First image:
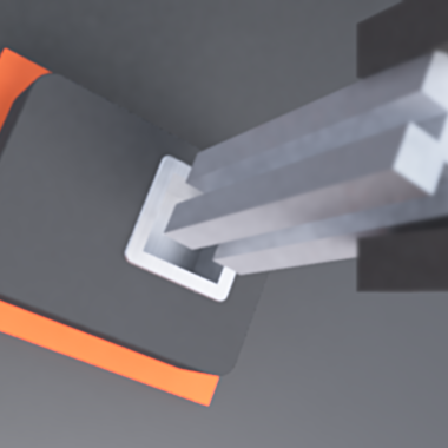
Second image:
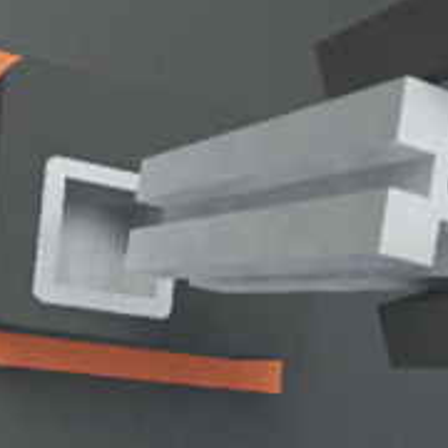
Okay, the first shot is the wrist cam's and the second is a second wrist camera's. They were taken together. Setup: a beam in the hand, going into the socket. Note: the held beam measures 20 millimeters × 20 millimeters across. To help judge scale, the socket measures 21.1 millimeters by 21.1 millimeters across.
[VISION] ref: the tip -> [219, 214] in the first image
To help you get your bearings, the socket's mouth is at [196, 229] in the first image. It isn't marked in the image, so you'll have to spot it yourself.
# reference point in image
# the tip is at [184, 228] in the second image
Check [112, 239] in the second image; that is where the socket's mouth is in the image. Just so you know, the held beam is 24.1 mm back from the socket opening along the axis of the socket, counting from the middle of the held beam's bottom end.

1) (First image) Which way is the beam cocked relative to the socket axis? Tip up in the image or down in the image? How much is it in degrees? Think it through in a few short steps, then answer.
Tip at [219, 214]
50 mm back along its center line: [345, 177]
If it were straight, that would be at [337, 190]
The difference has a component of 11.3 px up in the image
At about 5.81 px/mm, that's 11.3 / 5.81 = 1.9 mm
Its rear end leans asin(1.9 / 50) = 2° that way, so its tip points down in the image
Answer: Down, 2°
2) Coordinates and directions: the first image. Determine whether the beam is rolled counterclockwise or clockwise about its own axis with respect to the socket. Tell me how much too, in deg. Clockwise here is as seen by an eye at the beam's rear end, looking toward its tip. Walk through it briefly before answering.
Across its tip, its midline runs from [202, 254] to [235, 175]
Matched to the socket, that would run from [204, 255] to [233, 174]
So it's rolled about 3° clockwise
Answer: Clockwise, 3°
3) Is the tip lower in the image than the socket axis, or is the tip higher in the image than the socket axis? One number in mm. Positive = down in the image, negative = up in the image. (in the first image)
-2.4
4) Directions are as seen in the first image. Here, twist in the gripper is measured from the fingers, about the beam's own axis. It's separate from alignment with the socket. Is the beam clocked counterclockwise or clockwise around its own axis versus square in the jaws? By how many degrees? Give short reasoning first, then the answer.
Across its tip, its midline runs from [202, 254] to [235, 175]
Square in the fingers, that would run from [220, 259] to [218, 169]
So it's rolled about 25° clockwise
Answer: Clockwise, 25°
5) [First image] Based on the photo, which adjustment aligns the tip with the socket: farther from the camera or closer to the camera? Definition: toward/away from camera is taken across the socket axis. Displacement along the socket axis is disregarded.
Farther
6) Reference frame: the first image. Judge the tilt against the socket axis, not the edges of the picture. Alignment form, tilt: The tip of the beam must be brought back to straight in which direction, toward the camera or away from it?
The tip must be brought back 2° away from the camera.
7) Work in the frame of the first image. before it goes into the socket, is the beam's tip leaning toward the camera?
yes
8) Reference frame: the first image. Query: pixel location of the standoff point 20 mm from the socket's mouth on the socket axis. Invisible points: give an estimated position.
[229, 223]
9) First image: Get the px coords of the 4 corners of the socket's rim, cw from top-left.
[173, 172], [246, 209], [217, 285], [142, 251]
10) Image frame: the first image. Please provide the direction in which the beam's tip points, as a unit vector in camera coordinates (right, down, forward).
[-0.57, 0.05, 0.82]
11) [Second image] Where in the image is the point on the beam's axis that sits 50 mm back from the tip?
[326, 206]
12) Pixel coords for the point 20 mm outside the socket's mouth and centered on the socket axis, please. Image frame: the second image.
[151, 227]
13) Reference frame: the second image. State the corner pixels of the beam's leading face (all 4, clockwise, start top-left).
[142, 159], [242, 187], [225, 292], [123, 271]
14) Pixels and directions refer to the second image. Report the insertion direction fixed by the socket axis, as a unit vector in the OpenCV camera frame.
[-0.55, 0.00, 0.84]
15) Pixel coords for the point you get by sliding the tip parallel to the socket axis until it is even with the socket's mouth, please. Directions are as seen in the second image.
[134, 241]
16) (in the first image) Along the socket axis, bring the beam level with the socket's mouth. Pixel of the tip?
[178, 222]
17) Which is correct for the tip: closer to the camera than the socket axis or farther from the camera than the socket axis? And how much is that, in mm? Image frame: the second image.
Farther, 4.4 mm
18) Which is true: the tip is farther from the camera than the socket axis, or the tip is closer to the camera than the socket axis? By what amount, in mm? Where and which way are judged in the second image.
Farther, 4.4 mm
